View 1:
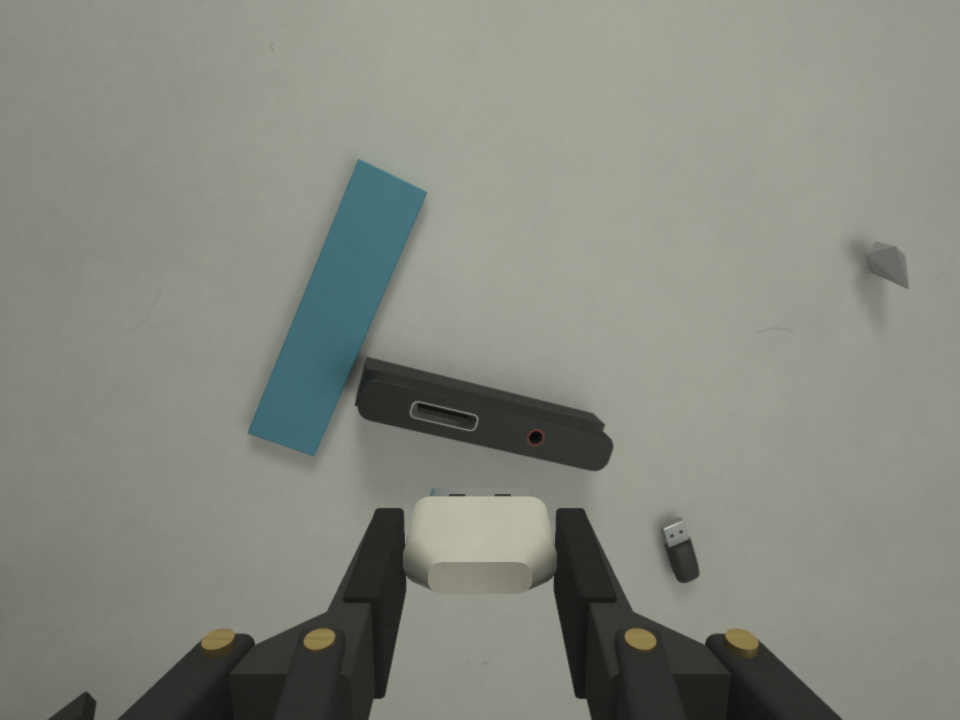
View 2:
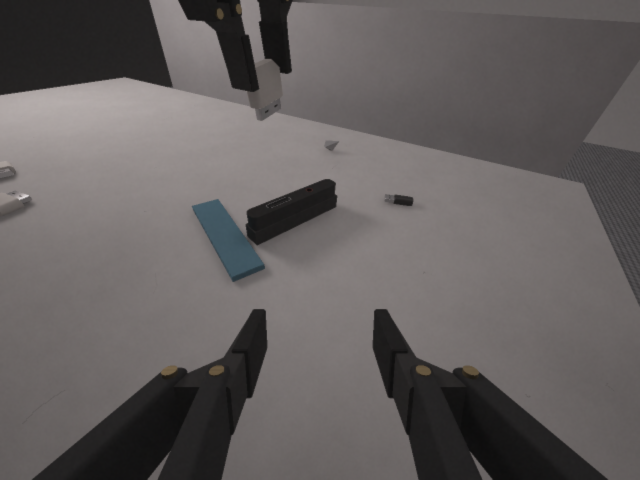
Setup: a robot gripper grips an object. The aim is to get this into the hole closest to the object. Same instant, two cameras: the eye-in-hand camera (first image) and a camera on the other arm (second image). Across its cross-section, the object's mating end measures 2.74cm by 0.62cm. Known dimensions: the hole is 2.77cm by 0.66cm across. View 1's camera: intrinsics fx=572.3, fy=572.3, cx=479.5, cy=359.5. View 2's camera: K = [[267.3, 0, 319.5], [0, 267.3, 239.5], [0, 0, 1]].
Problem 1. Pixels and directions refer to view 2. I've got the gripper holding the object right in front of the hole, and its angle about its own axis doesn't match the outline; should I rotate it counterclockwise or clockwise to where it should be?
Rotate it 17° clockwise.

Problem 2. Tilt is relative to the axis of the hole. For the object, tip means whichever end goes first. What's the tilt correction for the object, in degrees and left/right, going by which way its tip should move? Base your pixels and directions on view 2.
6° left

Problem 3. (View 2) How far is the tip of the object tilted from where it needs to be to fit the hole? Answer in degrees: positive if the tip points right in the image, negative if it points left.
+6°

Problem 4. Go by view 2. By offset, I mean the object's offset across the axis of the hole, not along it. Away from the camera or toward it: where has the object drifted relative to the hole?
Away from it

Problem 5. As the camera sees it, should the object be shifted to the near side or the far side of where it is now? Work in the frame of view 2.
the near side

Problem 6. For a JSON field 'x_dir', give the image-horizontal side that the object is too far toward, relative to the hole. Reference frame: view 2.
left

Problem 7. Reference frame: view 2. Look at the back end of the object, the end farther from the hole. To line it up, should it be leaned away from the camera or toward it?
Away

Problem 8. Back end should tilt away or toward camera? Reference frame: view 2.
away

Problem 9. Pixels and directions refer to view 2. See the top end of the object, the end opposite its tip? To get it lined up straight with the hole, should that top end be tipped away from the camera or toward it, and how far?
Away from the camera, 7 degrees.
